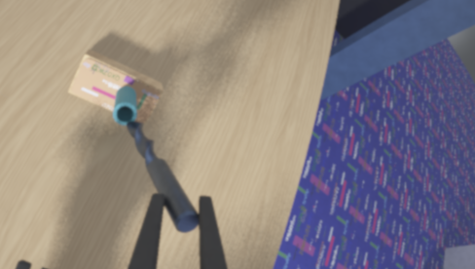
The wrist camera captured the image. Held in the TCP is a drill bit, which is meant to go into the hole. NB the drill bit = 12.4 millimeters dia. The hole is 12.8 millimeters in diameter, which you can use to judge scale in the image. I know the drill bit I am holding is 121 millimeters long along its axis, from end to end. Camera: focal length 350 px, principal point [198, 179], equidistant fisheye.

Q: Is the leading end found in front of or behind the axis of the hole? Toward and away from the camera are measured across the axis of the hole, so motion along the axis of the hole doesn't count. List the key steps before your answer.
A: Leading end at [134, 124], hole at [124, 114]
Gap along the axis ≈ 1.3 mm
Pushed straight in, it lands at [134, 124]
Its miss has a component of 10.0 px away from the viewer
Scale that way ≈ 1.27 px/mm
Offset = 10.0 / 1.27 = 7.9 mm
Answer: behind
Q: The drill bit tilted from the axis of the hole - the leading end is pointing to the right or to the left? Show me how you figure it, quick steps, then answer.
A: Leading end at [134, 124]
50 mm back along its center line: [150, 154]
If it were straight, that would be at [135, 154]
The difference has a component of 14.9 px to the right
At about 1.63 px/mm, that's 14.9 / 1.63 = 9.1 mm
Its tail end leans asin(9.1 / 50) = 10° that way, so its leading end points to the left
Answer: left
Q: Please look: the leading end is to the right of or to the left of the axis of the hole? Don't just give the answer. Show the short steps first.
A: Leading end at [134, 124], hole at [124, 114]
Gap along the axis ≈ 1.3 mm
Pushed straight in, it lands at [134, 124]
Its miss has a component of 9.6 px to the right
Scale that way ≈ 1.35 px/mm
Offset = 9.6 / 1.35 = 7.1 mm
Answer: right
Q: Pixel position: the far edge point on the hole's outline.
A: [124, 122]
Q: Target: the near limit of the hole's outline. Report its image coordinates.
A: [125, 105]
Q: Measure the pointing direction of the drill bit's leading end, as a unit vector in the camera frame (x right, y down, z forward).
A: [-0.35, -0.50, 0.79]
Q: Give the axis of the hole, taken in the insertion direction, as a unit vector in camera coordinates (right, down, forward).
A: [-0.18, -0.50, 0.85]
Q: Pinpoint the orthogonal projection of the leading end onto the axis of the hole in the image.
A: [124, 114]
